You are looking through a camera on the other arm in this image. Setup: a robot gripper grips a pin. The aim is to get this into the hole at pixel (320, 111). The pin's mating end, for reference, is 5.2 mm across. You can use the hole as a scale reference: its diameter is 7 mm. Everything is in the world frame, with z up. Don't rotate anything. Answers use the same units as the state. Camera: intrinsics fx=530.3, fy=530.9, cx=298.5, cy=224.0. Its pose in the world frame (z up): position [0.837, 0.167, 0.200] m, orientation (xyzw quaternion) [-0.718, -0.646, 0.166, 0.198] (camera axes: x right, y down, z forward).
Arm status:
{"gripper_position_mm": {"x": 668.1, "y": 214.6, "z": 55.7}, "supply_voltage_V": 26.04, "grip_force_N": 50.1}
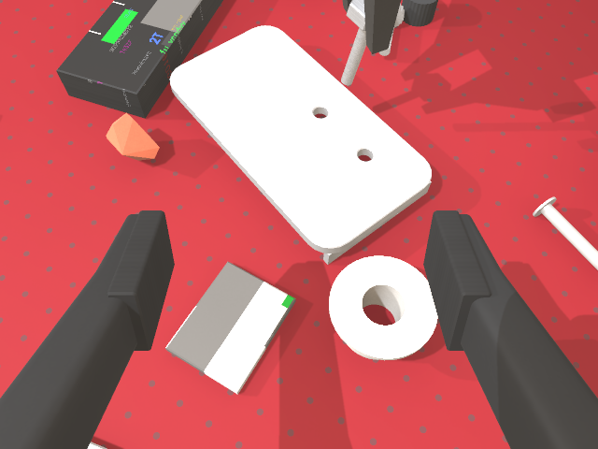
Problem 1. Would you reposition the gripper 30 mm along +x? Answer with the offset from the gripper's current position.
{"x": 30.0, "y": 0.0, "z": 0.0}
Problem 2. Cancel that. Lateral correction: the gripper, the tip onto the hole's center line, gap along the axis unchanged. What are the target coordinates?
{"x": 670.2, "y": 203.8, "z": 55.7}
